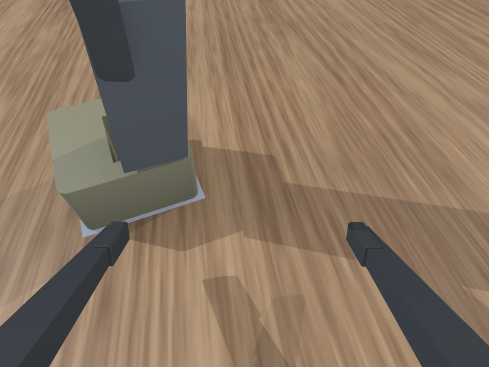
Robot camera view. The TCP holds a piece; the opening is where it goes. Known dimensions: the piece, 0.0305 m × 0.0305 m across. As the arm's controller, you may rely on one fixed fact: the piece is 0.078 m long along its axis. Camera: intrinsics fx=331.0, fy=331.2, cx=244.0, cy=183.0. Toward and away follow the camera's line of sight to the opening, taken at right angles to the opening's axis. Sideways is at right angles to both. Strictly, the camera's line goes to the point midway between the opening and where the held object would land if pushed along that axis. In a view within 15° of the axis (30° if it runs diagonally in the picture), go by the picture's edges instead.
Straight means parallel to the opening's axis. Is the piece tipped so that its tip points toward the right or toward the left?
Its tip points toward the left.
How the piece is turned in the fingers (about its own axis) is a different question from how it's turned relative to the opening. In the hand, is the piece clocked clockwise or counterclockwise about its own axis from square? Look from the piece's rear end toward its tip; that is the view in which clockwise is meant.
Counterclockwise
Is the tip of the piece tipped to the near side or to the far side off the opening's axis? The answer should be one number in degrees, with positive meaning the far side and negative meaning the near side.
3
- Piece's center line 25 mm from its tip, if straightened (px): [137, 103]
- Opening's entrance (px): [139, 130]
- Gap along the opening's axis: 3.4 mm
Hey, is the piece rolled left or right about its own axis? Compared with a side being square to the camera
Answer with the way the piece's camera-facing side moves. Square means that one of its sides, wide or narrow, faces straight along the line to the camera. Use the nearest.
Right
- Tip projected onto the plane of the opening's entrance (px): [149, 145]
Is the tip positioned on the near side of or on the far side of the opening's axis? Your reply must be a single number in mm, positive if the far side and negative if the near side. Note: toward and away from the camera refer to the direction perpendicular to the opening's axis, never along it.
-11.9
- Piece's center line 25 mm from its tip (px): [142, 104]
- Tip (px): [148, 141]
